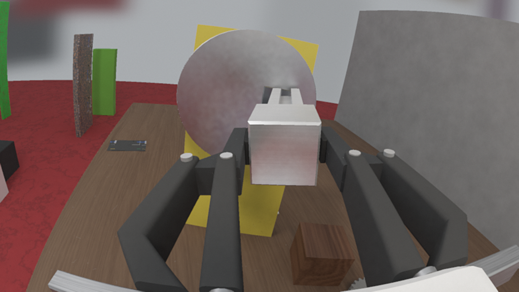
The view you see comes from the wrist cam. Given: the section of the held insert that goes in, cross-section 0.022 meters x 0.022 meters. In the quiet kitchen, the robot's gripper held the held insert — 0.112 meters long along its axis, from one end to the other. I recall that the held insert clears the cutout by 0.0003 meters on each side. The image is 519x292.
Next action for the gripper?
Swing the held insert's back end 5.9° right, pivoting on its leading end. Twist it 11.3° clockwise, as seen from its back end. Move the held insert 8.6 mm left and 2.0 mm down in the image. Then guide it straight in.
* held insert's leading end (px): [285, 101]
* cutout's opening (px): [275, 101]
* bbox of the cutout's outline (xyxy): [260, 87, 290, 115]
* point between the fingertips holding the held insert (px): [282, 137]
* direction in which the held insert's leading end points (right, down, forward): [0.11, -0.38, 0.92]
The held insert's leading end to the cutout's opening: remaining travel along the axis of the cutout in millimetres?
Unclear from nearly end-on: probably 0 to 8 mm. A look from the side would settle it.
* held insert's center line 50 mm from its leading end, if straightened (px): [293, 117]
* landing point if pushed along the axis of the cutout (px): [285, 99]
